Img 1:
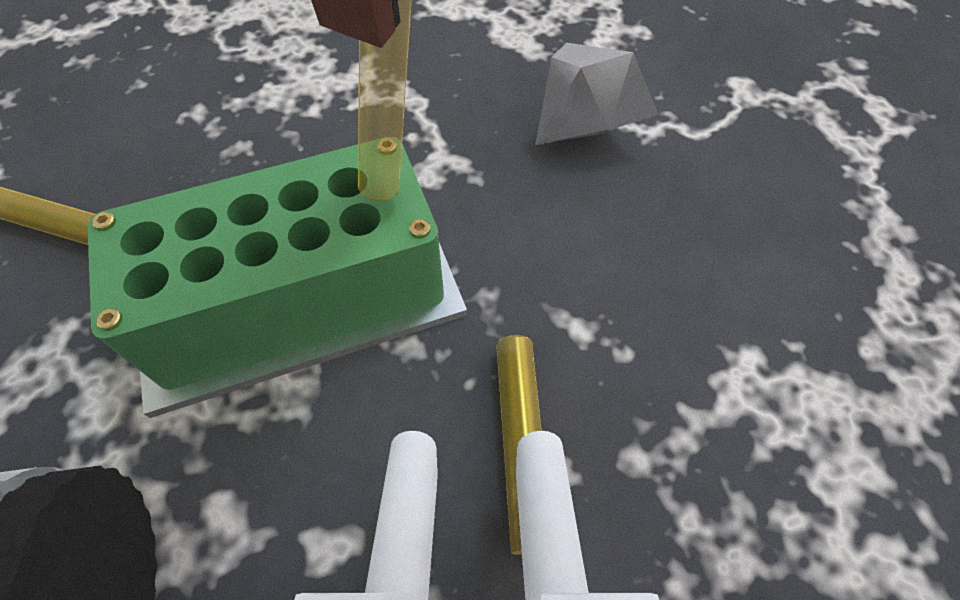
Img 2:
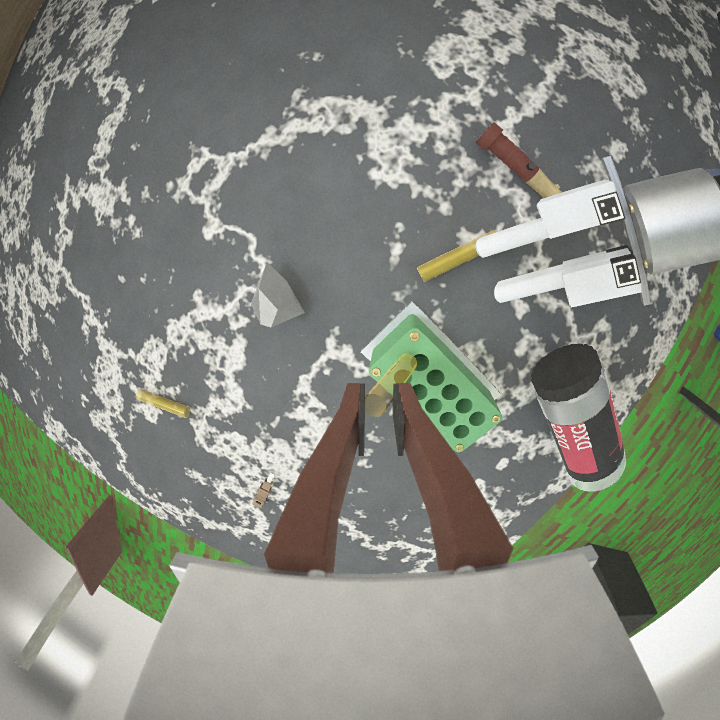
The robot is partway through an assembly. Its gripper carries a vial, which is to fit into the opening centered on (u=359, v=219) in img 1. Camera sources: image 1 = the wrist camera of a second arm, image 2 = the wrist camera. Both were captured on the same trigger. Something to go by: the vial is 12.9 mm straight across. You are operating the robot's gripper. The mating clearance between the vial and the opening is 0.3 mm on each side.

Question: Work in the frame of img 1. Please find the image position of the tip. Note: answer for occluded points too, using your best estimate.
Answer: (378, 190)
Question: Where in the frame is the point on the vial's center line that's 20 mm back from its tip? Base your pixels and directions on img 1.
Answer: (380, 135)
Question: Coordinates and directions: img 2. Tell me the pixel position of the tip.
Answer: (408, 361)
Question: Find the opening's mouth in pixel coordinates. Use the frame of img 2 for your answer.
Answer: (419, 362)
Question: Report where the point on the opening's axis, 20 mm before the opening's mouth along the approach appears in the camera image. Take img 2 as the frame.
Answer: (421, 374)
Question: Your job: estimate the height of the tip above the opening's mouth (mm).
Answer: 6.8
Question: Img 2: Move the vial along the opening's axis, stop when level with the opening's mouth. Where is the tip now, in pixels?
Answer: (408, 358)
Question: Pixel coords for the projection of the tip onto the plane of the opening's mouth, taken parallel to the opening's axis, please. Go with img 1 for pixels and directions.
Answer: (381, 203)
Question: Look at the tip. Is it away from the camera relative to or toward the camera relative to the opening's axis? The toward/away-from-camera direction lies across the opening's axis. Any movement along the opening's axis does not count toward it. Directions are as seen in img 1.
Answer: away
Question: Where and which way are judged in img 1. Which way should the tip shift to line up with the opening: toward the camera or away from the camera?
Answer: toward
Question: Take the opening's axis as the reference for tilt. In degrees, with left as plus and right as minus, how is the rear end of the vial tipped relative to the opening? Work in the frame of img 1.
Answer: -12°
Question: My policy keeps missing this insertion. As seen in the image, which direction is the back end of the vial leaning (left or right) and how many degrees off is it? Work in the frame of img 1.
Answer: Right, 12 degrees
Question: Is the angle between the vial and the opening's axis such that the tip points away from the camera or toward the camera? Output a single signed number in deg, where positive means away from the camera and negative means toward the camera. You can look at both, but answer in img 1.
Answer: -11
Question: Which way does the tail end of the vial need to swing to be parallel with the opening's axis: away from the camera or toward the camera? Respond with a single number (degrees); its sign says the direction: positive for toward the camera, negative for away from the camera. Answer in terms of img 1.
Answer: 11
